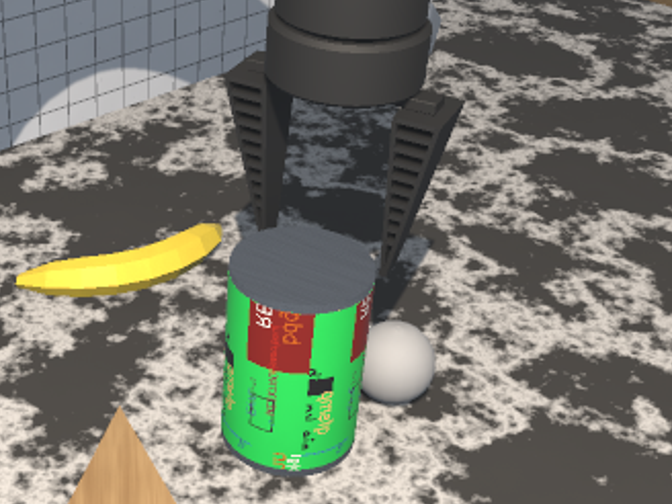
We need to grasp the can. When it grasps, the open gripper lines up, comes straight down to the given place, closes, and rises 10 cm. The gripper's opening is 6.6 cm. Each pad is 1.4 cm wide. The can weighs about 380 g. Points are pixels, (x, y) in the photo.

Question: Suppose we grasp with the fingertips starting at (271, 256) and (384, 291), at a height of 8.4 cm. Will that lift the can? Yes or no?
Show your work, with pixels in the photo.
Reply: Way in: clear.
The fingers overlap it by 2.6 cm from their tips.
They meet a corner or a slope.
That's too steep for friction to hold.
Answer: No
